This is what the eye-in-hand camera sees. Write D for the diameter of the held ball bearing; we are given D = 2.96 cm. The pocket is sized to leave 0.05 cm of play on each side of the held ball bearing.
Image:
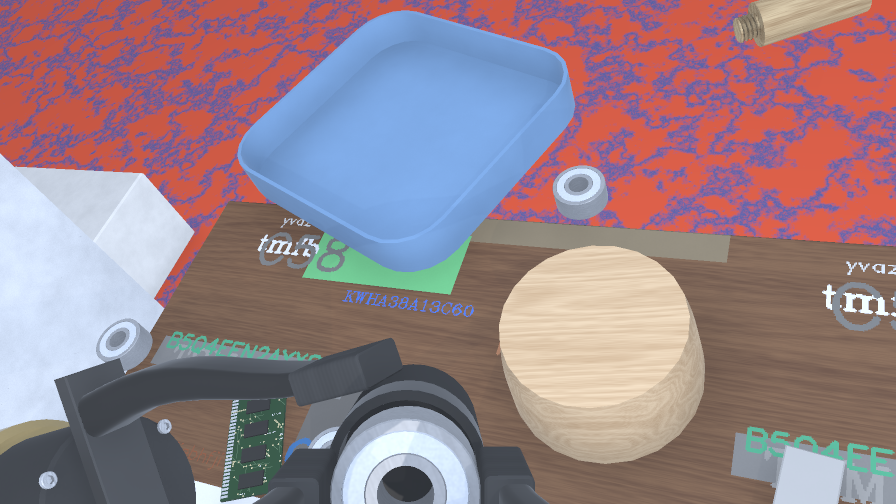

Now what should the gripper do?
It's lined up and straight, so slide it straight in.
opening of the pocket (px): (406, 470)
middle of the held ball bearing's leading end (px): (408, 475)
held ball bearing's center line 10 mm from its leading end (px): (406, 489)
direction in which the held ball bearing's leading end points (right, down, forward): [-0.01, 0.02, 1.00]
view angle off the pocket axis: 15°
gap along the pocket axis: 2.9 mm
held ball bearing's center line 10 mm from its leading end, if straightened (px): (406, 489)
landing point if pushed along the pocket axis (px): (408, 471)
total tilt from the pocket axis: 0°
